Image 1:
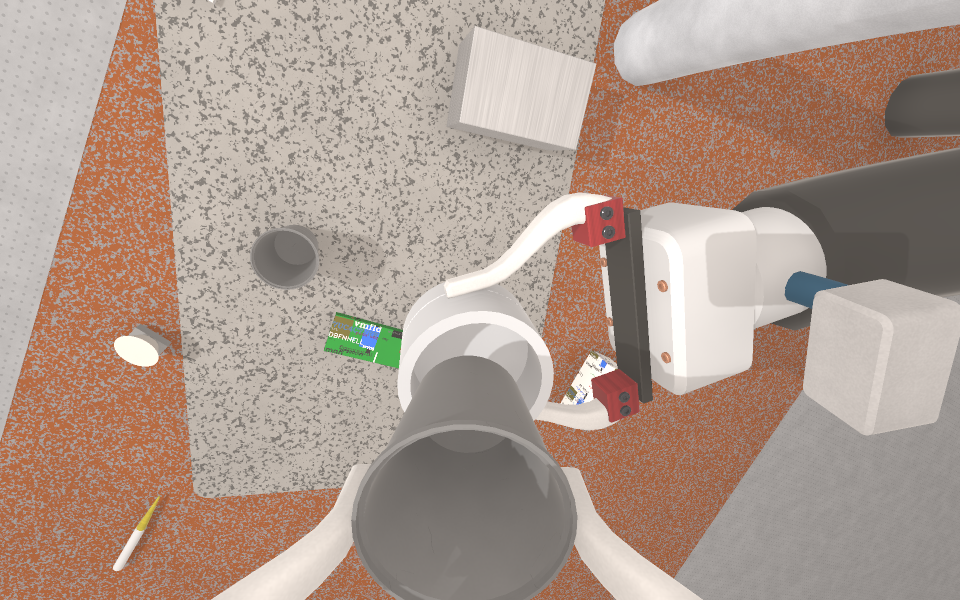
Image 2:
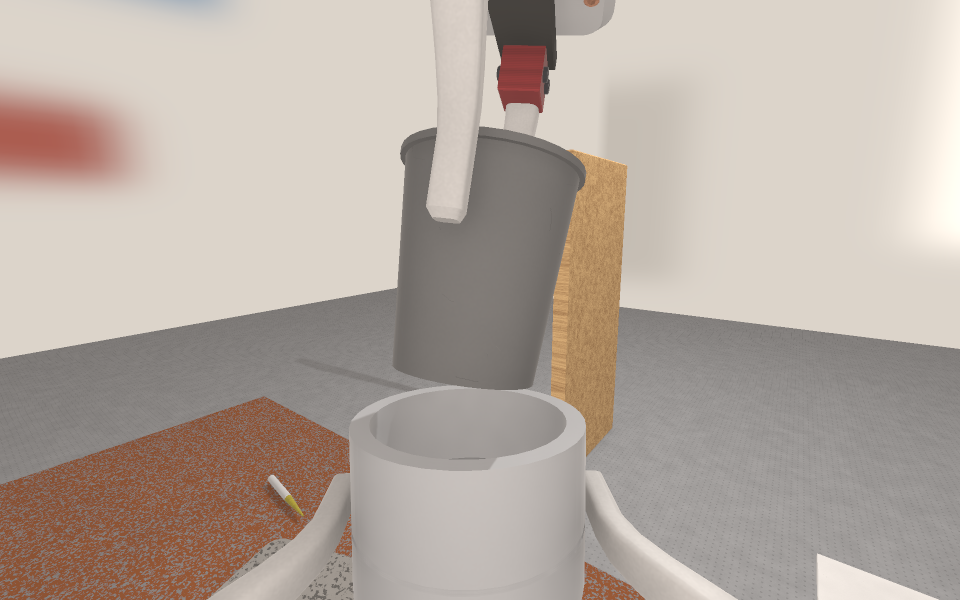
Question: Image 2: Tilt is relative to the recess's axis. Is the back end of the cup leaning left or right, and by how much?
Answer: Right, 8.7°
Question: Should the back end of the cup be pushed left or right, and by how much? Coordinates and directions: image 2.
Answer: Left, 8.7°
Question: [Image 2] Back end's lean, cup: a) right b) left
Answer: a
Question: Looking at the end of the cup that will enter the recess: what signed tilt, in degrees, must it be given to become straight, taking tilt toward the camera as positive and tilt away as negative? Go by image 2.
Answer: -4.9°
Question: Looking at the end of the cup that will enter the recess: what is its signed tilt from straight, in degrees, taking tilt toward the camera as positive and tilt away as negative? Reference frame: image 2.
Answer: 4.9°
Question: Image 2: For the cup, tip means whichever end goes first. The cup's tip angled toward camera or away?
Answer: toward
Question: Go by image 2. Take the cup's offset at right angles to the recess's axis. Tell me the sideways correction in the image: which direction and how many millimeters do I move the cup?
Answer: Right, 1.4 mm
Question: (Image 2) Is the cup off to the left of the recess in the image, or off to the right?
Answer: It's off to the left.
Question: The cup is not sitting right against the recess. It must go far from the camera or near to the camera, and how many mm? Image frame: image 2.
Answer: Near to the camera, by 5.2 mm.
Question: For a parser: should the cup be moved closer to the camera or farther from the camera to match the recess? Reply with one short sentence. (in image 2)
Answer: It should be moved closer to the camera.
